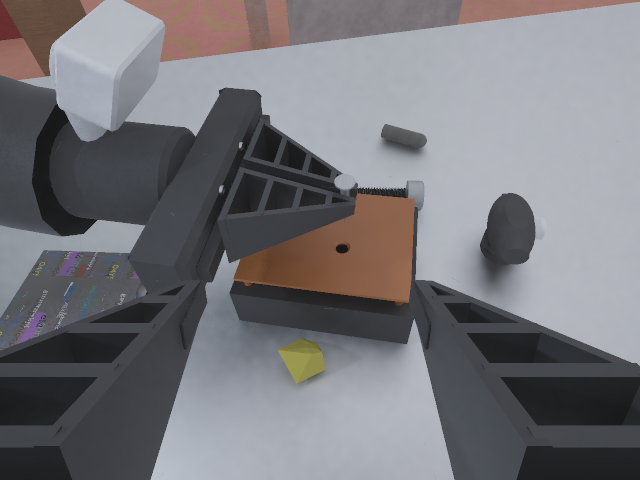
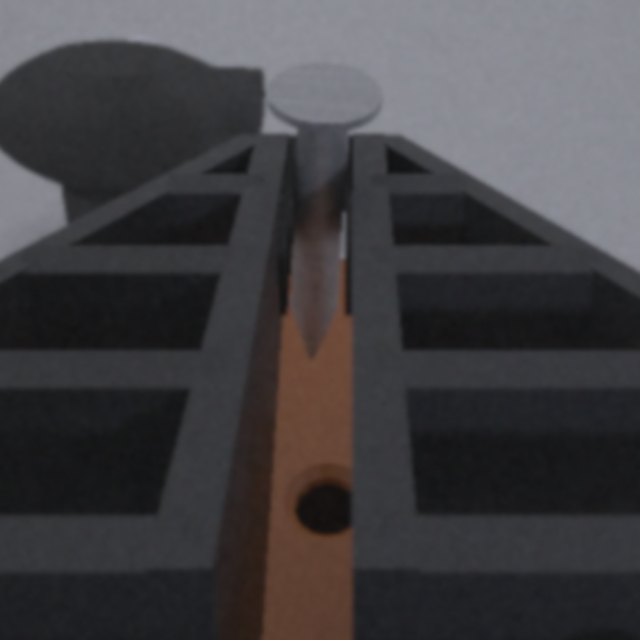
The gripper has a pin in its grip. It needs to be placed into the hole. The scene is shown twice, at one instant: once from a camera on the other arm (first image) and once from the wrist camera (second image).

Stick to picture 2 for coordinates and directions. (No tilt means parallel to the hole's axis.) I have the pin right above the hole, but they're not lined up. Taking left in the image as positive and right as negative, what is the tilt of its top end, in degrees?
-3°
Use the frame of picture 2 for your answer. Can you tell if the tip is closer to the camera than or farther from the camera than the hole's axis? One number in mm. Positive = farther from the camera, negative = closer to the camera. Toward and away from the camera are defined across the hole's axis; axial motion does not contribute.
1.5
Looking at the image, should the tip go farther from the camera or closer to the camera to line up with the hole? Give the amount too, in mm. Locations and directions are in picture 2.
Closer, 1.5 mm
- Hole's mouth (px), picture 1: (342, 247)
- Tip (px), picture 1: (345, 222)
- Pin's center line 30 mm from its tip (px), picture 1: (344, 185)
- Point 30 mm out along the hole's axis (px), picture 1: (342, 212)
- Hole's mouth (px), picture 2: (327, 499)
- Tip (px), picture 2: (311, 356)
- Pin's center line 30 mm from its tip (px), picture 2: (323, 114)
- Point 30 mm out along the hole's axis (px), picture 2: (324, 294)
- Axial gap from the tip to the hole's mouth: 20.1 mm
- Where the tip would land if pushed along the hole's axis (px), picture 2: (314, 488)
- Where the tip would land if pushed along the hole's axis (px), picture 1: (344, 245)
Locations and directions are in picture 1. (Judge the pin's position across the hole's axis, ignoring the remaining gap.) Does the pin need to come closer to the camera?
Yes.
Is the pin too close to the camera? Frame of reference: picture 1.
No.
